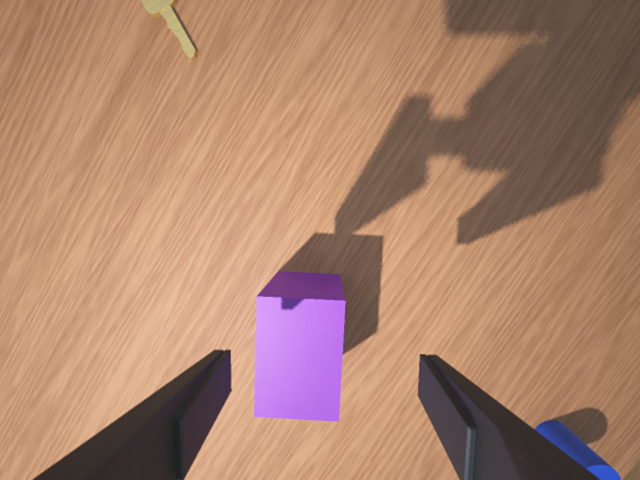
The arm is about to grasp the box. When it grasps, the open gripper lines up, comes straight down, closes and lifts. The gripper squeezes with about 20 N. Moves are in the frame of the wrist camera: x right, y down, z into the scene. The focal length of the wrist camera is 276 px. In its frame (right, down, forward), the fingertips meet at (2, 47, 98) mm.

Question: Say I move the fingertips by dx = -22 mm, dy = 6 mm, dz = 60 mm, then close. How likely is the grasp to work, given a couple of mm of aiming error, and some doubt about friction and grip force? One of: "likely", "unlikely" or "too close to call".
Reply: too close to call

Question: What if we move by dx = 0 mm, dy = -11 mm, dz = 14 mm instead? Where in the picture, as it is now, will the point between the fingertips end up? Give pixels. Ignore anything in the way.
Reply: (323, 329)

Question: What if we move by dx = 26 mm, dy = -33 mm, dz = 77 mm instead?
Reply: (363, 262)
